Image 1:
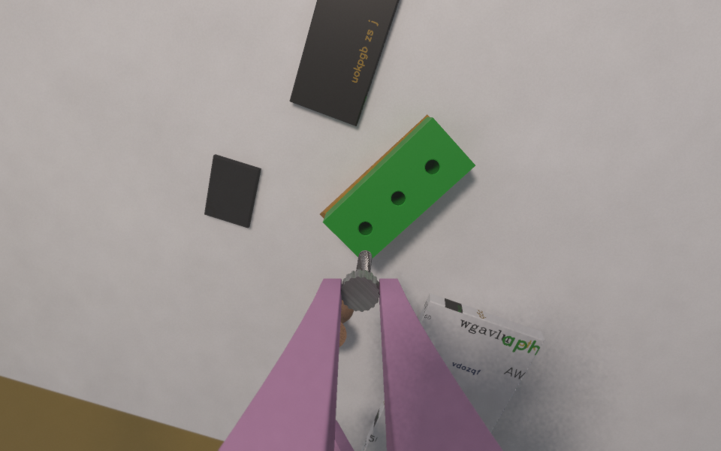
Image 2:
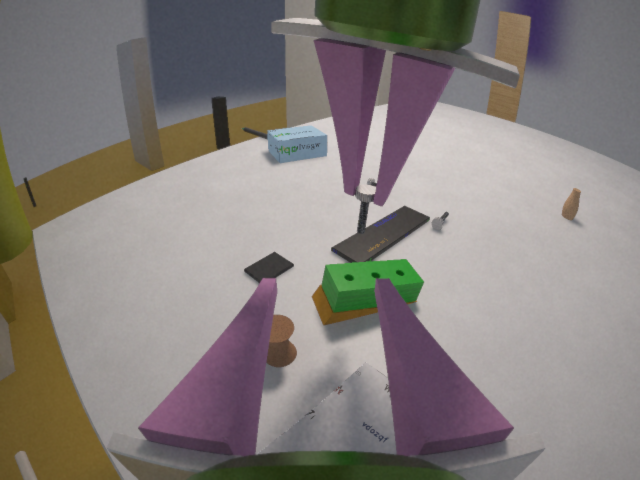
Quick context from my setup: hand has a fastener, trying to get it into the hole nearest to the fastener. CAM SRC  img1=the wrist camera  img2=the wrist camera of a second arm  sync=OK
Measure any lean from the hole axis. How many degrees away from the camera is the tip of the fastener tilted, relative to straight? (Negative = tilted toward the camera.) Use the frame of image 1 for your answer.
-6°
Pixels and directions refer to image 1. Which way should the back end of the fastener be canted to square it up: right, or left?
It should be canted right.
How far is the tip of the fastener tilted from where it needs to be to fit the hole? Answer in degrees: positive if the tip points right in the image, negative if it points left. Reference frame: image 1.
+3°
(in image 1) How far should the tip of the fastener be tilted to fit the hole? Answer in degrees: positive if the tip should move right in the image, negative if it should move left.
-3°
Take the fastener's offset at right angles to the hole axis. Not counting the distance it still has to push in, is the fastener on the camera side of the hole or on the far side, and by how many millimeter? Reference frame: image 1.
On the far side, 0.8 mm.
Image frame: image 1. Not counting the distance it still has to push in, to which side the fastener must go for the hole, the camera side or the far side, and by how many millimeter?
To the camera side, 0.8 mm.
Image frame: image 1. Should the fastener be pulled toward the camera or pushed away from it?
pulled
